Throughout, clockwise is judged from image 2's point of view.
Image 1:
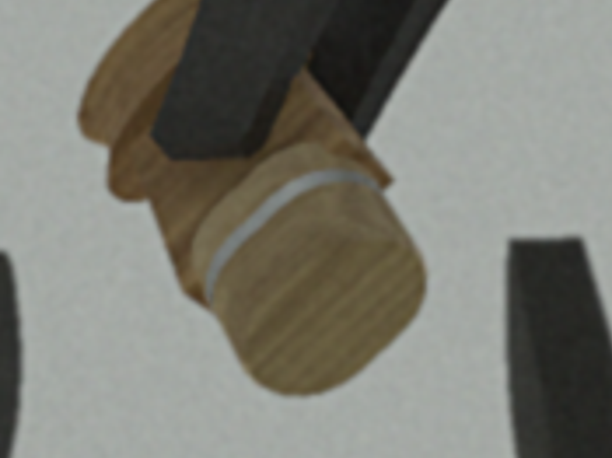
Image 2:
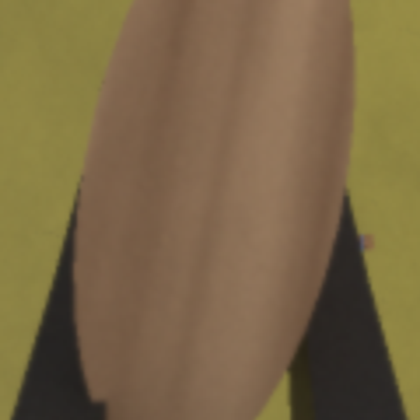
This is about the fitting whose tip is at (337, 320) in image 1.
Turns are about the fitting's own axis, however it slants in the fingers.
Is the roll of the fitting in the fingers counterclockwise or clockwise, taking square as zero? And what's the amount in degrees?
11.4° clockwise
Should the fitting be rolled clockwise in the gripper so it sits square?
No
